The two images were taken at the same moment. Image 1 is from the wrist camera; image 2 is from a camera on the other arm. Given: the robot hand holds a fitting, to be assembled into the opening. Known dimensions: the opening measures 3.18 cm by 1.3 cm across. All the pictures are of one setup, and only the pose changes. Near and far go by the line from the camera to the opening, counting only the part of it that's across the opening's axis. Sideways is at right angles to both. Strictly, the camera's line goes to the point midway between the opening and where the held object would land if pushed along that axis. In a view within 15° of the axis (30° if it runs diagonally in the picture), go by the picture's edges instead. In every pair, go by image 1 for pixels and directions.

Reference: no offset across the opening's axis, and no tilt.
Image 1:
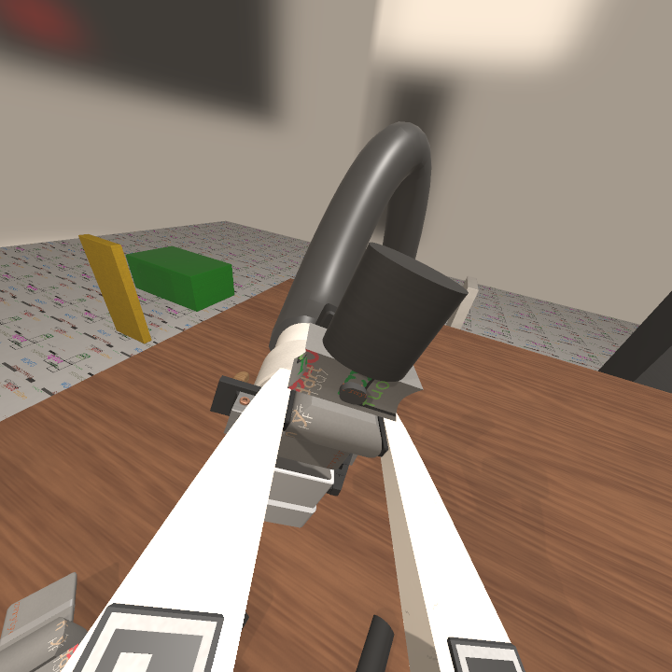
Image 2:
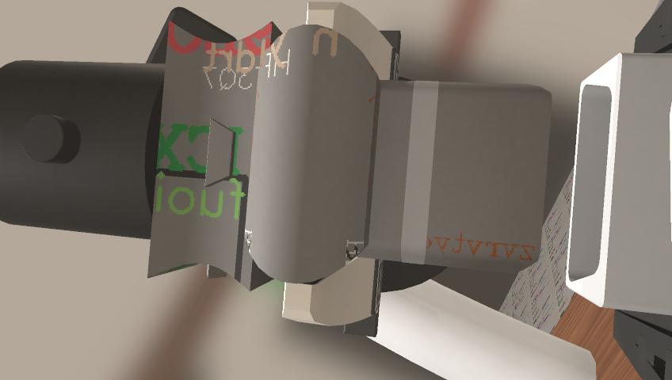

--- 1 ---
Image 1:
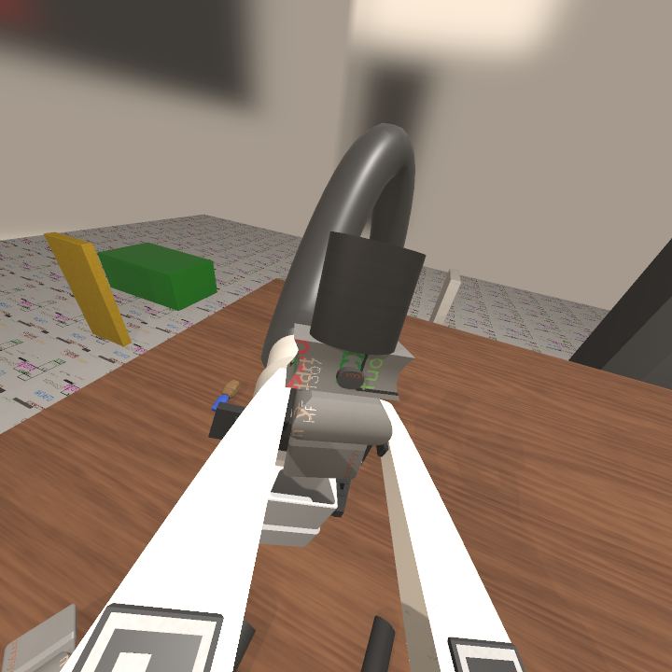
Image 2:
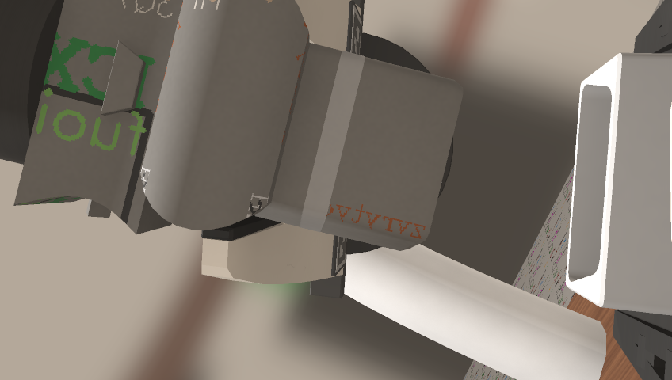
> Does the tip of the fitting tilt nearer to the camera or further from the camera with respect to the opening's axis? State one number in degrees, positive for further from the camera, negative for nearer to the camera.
-6
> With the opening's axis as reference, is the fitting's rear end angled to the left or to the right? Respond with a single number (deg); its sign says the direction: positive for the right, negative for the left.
-15

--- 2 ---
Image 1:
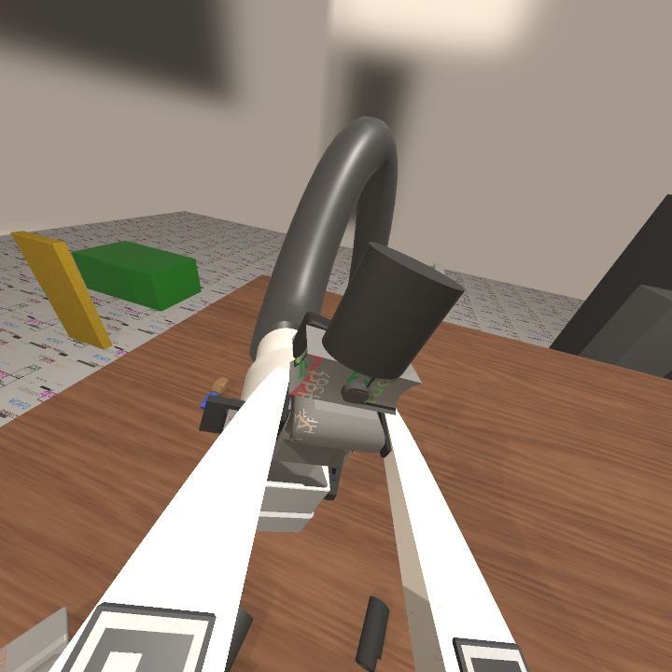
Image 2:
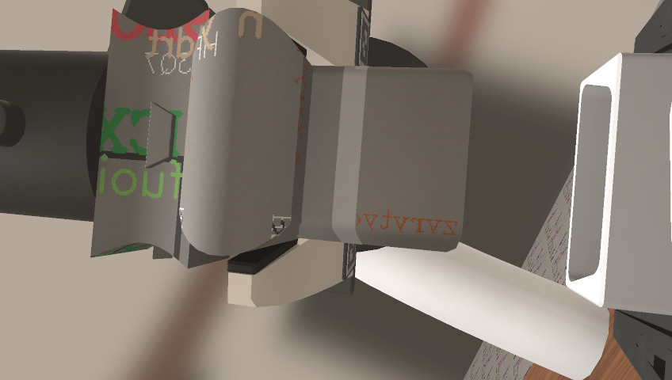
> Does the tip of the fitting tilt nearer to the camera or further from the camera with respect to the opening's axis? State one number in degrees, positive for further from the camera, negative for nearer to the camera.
0
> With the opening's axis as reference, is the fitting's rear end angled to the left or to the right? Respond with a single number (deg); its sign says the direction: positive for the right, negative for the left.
0

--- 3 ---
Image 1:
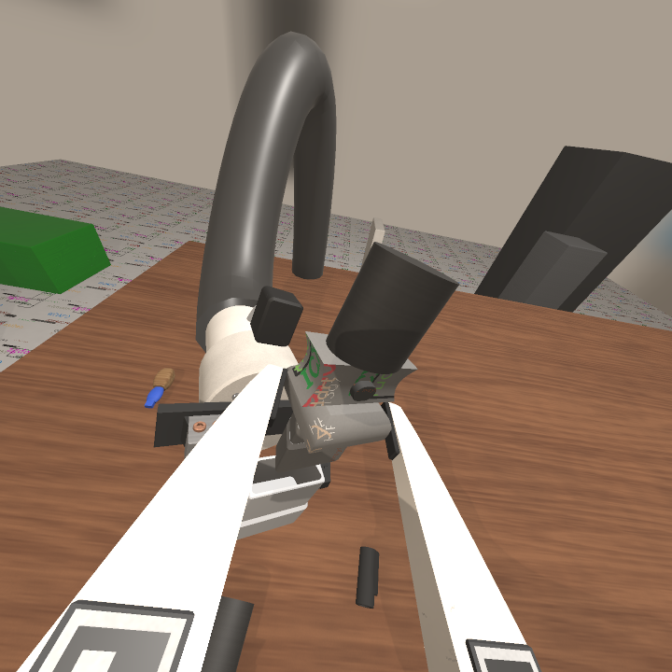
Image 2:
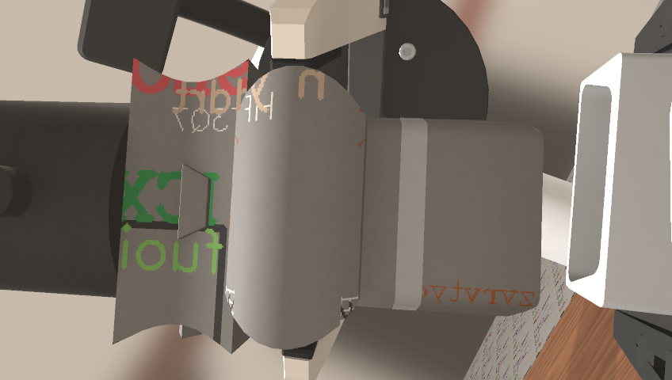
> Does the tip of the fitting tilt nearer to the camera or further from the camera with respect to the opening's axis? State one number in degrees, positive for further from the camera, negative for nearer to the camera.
-5

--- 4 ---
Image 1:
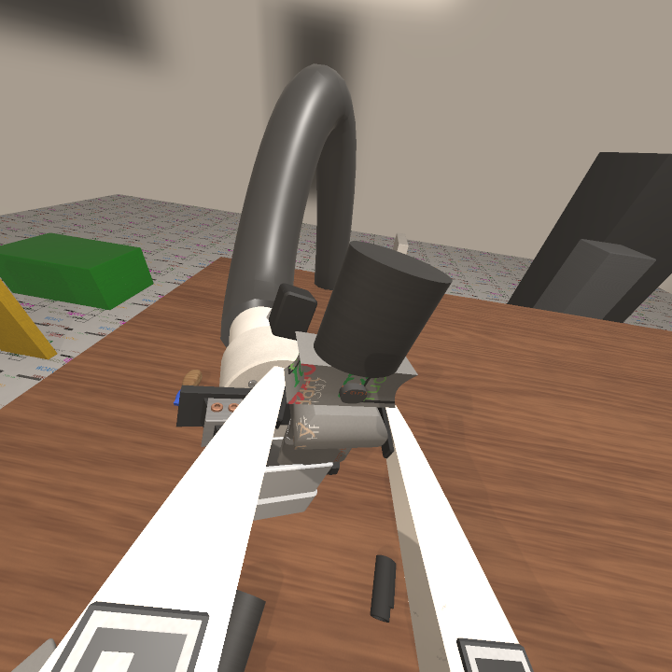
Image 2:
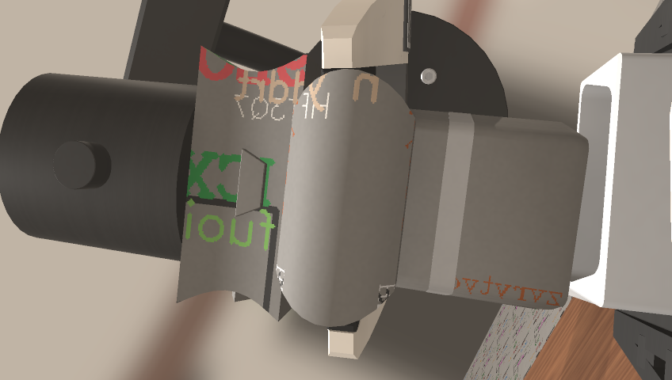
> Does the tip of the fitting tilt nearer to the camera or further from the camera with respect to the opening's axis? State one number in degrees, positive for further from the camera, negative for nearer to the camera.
1
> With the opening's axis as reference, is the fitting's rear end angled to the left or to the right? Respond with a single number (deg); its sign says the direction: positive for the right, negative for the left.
-2

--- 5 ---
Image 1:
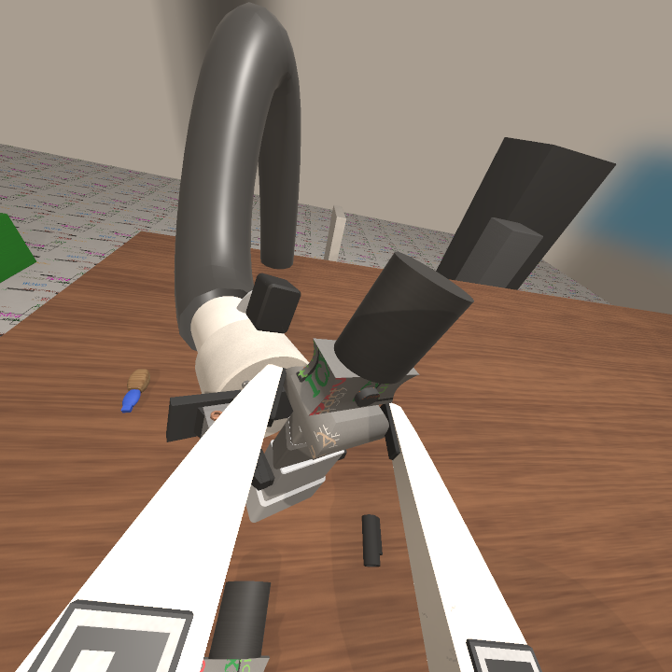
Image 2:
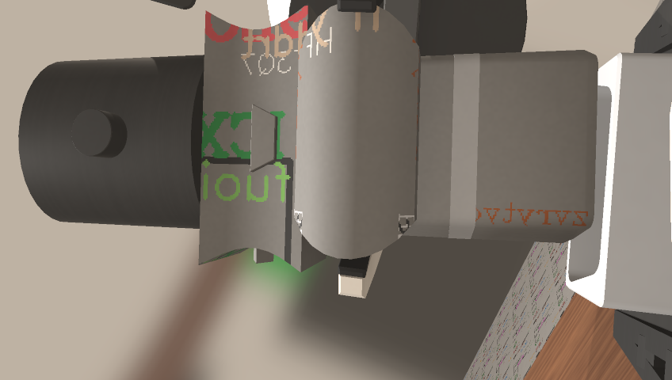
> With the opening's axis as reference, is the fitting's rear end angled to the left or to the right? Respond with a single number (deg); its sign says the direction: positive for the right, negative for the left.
3
